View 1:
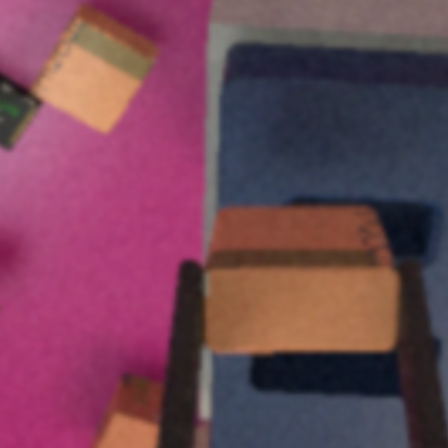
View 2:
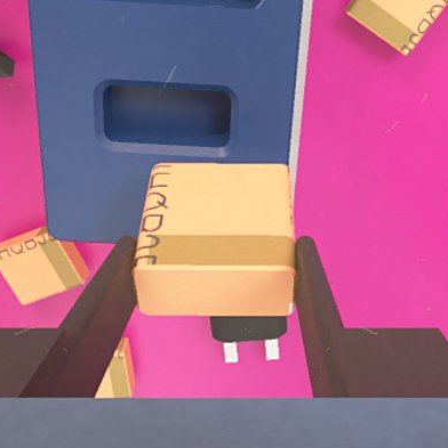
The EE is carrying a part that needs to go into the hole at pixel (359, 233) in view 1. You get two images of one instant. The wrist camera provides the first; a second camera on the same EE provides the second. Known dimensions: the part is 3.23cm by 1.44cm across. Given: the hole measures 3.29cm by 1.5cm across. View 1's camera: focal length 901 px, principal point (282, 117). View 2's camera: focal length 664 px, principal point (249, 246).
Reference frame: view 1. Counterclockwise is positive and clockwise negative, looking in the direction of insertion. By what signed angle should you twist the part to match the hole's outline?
-3°

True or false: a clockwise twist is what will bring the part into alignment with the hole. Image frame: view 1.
True

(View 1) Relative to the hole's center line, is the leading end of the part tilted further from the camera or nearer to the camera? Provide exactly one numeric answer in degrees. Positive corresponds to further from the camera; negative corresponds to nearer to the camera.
+16

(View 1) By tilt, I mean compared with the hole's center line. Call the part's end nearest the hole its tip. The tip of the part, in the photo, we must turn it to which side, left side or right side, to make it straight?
right

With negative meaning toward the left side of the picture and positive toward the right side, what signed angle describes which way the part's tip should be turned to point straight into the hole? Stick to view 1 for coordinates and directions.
+2°

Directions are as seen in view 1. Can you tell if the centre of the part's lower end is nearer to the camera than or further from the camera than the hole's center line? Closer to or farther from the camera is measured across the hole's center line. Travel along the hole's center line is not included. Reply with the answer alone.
nearer

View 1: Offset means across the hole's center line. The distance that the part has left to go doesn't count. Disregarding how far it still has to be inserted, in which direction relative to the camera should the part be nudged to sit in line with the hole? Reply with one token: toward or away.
away
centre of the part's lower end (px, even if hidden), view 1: (295, 241)
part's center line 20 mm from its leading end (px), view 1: (298, 277)
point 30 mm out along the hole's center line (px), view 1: (371, 320)
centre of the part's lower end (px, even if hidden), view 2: (221, 187)
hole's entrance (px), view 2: (166, 119)
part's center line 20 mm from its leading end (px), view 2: (218, 243)
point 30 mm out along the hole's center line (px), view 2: (150, 156)
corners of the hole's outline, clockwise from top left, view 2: (100, 86), (231, 93), (229, 150), (102, 143)
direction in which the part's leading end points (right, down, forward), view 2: [0.01, -0.67, 0.74]
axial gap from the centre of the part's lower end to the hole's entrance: 1.9 cm
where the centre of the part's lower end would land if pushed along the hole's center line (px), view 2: (224, 160)
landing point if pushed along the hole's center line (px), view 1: (294, 190)

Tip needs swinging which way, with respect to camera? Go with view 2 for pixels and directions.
Away from the camera.

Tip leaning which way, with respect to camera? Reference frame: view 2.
Toward the camera.
